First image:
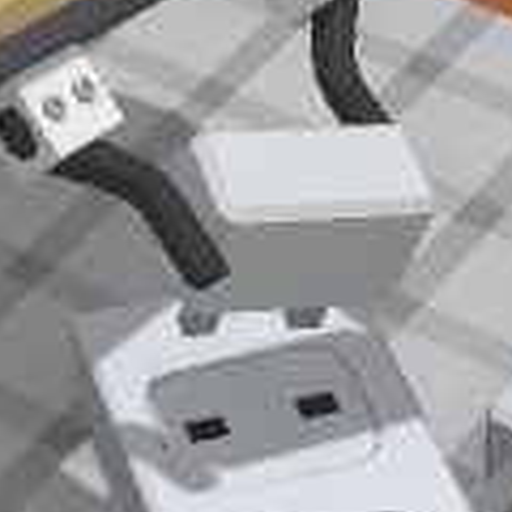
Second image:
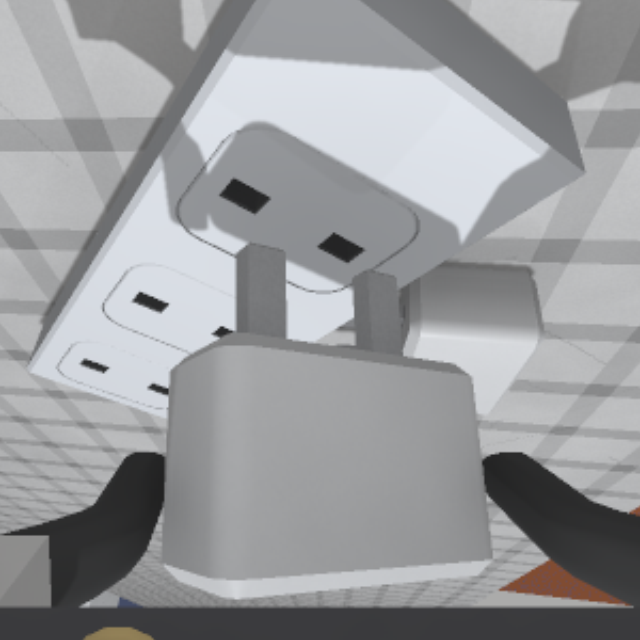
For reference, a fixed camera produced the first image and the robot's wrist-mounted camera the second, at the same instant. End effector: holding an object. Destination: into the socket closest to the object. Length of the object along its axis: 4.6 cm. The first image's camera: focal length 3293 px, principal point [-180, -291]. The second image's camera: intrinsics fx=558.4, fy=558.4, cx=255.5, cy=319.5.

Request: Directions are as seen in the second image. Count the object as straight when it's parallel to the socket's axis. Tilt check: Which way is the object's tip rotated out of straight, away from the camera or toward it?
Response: The tip is rotated 15.5° toward the camera.
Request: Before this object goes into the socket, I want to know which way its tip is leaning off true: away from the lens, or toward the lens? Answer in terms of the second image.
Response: Toward the lens
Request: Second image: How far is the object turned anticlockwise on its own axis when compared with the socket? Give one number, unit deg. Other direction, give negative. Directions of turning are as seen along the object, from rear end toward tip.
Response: 1.9
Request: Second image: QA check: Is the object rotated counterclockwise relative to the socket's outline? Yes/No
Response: Yes
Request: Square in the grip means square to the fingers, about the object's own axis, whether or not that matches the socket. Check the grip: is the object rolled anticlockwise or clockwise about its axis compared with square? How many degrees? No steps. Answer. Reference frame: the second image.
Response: 28.7° clockwise
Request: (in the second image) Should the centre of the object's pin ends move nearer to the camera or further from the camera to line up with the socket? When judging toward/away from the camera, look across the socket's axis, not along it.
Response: further
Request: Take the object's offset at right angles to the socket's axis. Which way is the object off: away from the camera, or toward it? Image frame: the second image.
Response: toward
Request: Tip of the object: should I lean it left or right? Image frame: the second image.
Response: Right.
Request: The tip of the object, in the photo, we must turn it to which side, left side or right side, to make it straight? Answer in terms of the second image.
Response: right
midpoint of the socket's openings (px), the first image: [262, 417]
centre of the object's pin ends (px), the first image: [247, 325]
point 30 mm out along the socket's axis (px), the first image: [262, 302]
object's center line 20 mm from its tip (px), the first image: [277, 257]
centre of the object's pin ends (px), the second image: [320, 263]
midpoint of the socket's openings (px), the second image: [294, 223]
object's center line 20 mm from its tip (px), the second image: [325, 386]
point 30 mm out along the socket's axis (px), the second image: [277, 364]
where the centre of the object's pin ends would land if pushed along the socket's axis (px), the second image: [326, 195]
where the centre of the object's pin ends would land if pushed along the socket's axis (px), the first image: [247, 382]
